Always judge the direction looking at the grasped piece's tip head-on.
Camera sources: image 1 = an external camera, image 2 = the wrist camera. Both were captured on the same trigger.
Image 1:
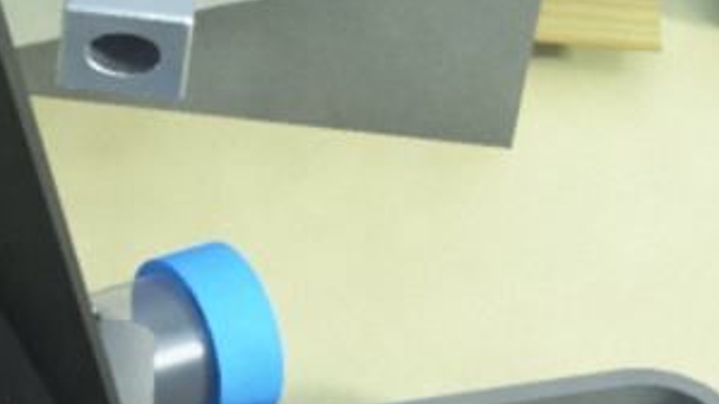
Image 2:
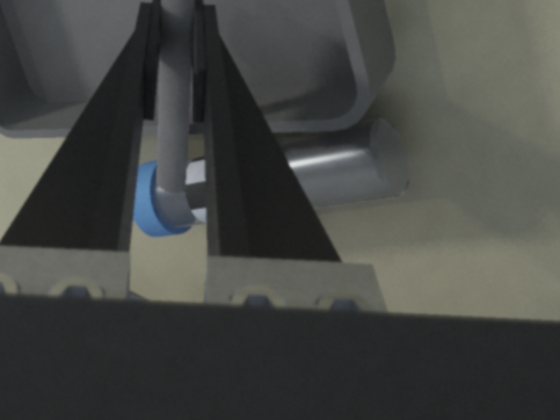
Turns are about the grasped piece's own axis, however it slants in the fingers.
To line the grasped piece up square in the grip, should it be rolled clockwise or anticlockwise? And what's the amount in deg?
29 deg clockwise
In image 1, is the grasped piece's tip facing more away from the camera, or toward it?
Away
